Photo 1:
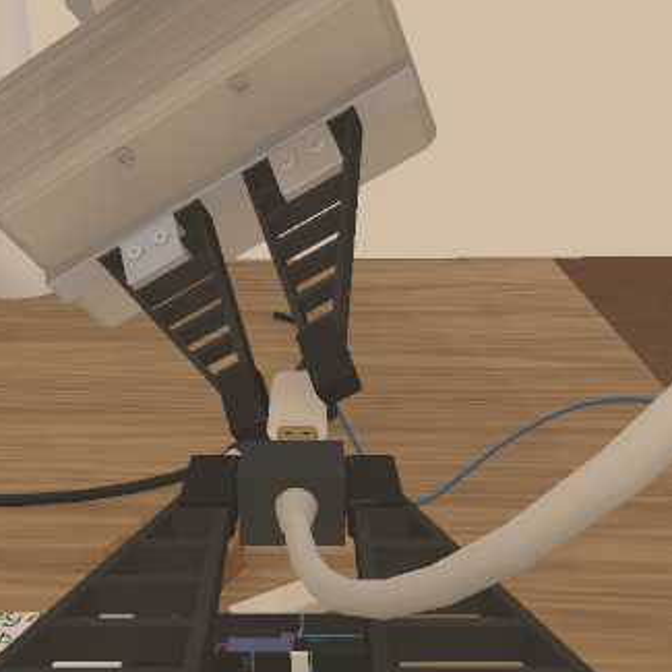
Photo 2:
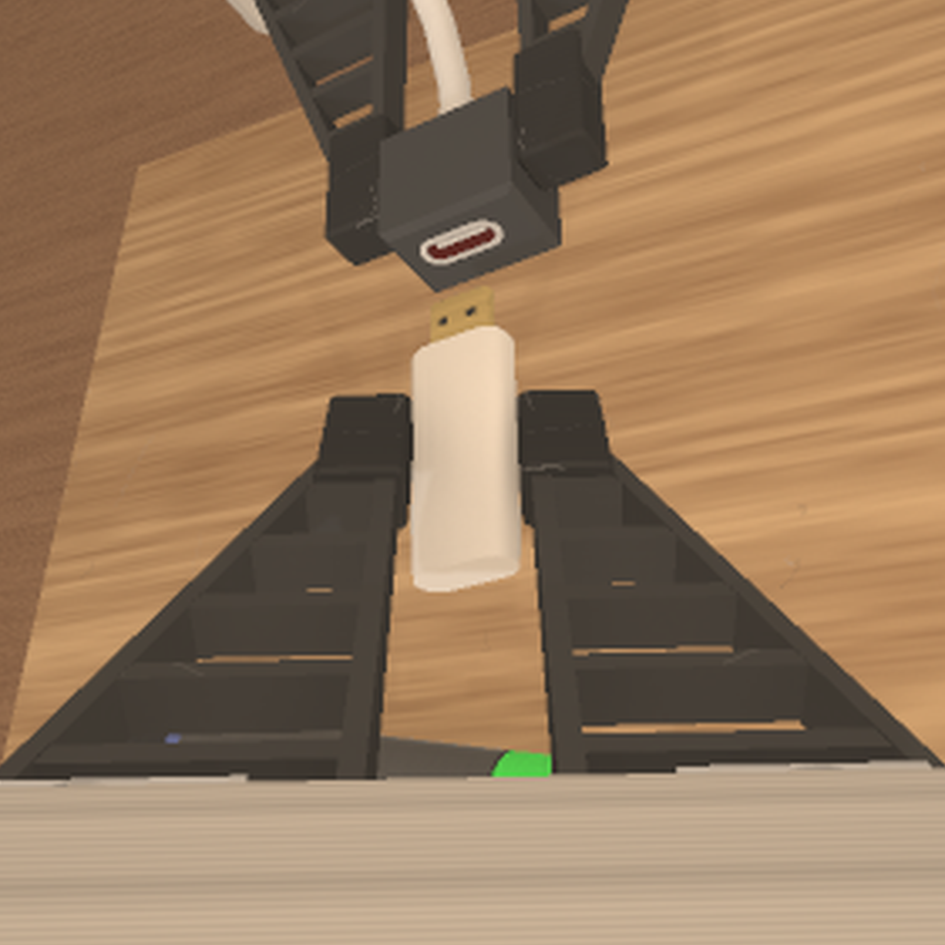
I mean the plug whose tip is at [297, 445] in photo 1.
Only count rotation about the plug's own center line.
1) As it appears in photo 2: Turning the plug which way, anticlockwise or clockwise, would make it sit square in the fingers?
Clockwise
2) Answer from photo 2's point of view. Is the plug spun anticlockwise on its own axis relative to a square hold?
Yes
